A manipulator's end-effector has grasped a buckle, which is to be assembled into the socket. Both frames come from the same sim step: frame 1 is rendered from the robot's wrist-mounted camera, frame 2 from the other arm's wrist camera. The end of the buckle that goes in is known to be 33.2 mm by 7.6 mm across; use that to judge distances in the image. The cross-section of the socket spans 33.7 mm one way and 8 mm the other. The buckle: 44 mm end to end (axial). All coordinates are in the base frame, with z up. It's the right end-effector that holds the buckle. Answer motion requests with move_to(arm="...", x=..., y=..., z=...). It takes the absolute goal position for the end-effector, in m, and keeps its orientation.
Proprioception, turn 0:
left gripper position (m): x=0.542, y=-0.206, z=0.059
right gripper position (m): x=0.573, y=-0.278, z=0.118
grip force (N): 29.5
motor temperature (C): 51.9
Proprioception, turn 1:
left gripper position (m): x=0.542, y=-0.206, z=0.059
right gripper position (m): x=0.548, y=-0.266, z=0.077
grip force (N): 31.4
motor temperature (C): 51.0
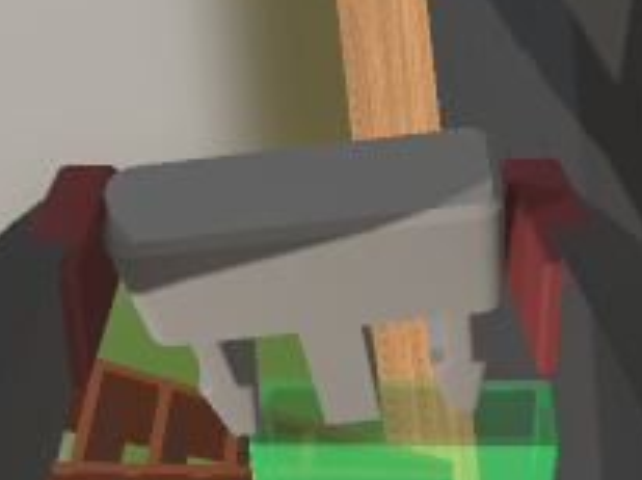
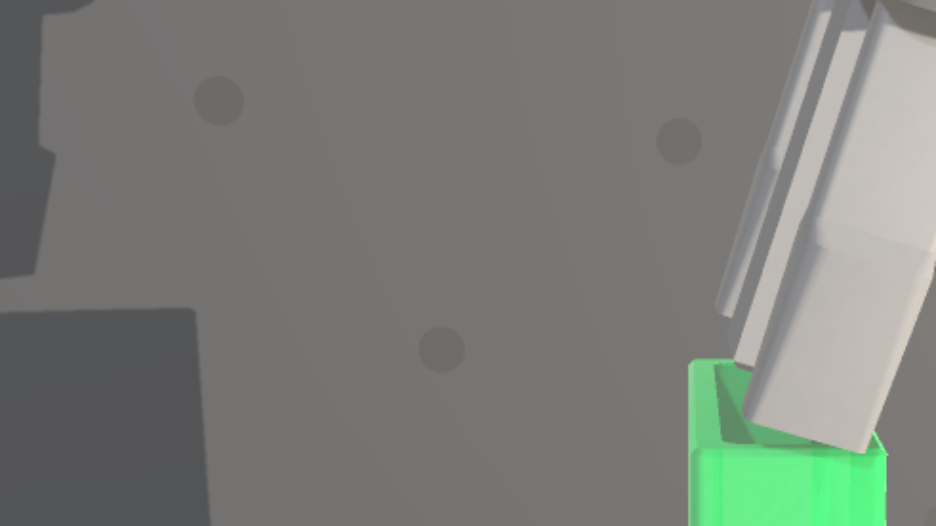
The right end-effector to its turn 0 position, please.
move_to(arm="right", x=0.573, y=-0.278, z=0.118)
